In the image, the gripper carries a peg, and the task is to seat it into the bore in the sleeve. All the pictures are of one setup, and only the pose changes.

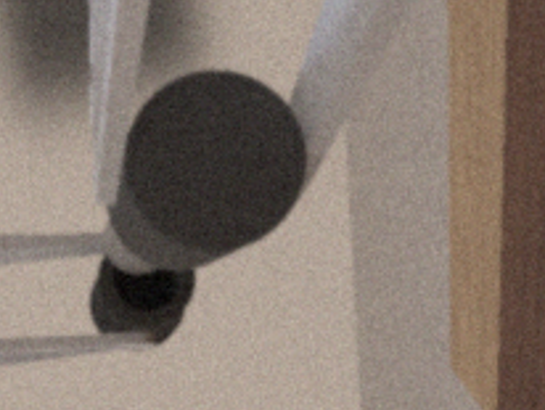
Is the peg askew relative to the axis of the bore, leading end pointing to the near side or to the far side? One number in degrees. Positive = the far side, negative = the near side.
7

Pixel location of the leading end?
(138, 238)

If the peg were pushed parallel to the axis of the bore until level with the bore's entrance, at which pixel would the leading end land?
(133, 257)

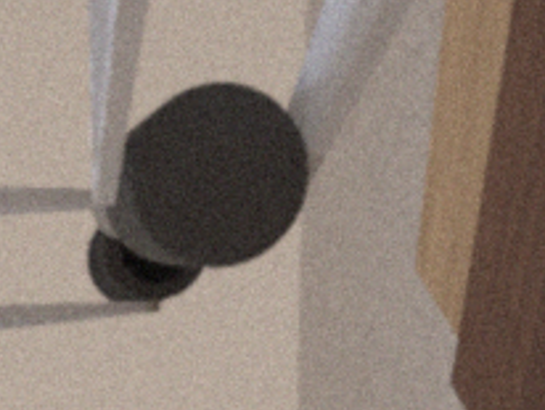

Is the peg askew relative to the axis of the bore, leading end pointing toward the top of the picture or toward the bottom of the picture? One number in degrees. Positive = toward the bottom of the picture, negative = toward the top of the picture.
-6

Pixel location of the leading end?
(126, 203)

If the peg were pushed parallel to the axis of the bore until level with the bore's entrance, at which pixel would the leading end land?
(124, 206)
